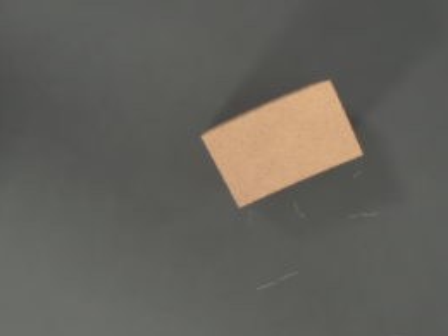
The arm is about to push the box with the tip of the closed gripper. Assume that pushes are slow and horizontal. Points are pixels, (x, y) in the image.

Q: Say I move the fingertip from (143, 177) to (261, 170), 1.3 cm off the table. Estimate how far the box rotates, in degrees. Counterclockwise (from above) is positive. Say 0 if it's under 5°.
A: 20
